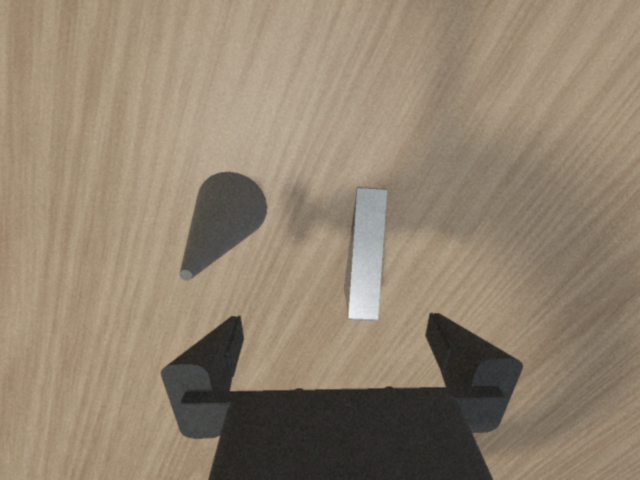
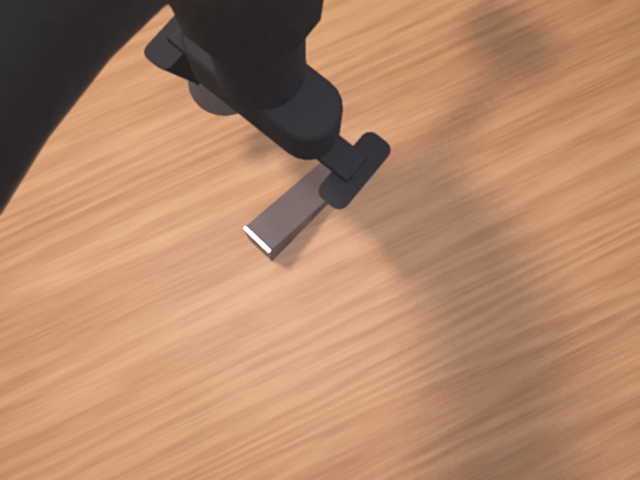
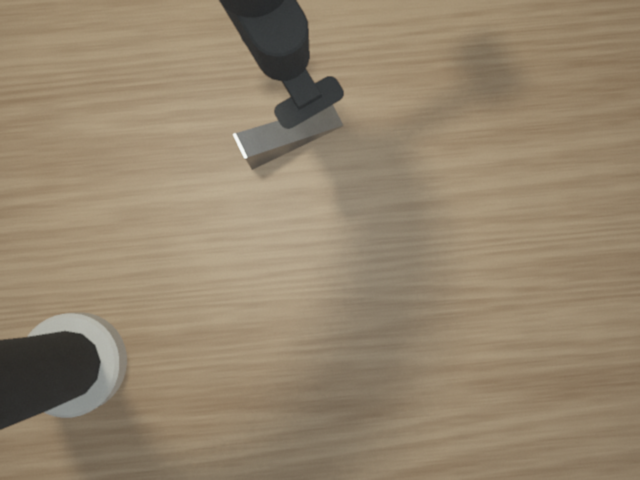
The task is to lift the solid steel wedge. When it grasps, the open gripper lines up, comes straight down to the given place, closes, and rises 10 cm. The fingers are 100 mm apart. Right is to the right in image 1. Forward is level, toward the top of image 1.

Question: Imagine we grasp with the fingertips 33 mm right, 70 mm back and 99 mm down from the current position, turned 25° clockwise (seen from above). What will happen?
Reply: It slips out as the fingers close.
